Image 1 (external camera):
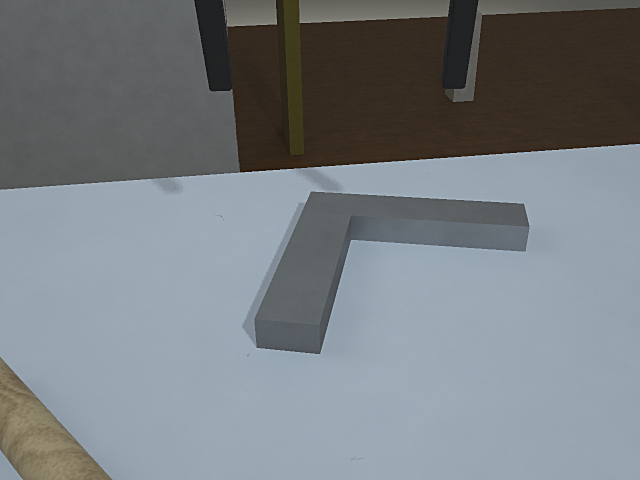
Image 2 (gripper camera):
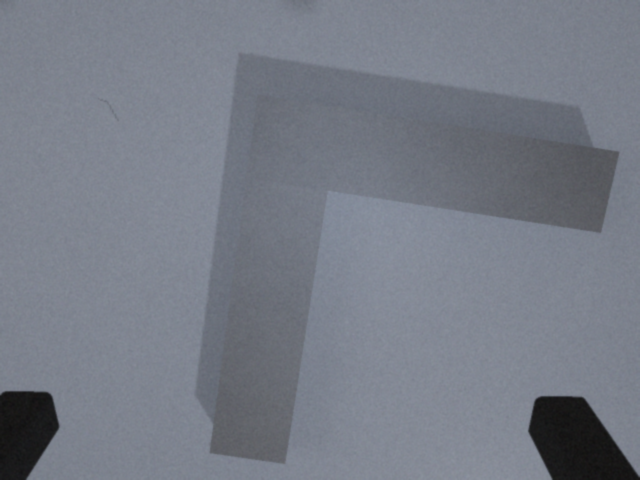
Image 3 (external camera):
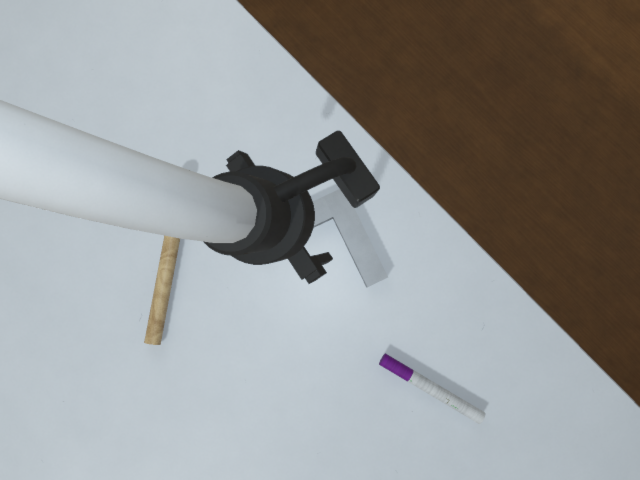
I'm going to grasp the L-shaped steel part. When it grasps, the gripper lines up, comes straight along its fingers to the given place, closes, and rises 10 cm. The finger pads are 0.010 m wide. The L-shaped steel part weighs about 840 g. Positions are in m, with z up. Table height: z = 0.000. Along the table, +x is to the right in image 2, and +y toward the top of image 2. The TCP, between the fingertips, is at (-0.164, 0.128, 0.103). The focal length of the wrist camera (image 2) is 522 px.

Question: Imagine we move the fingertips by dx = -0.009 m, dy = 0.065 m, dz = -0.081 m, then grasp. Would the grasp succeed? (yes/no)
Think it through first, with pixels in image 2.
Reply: Open fingertips: (138, 114) and (418, 117)
Their height above the table: 0.022 m
Way in: clear.
Between the pads: nothing. They close 0.005 m short of it.
Answer: no
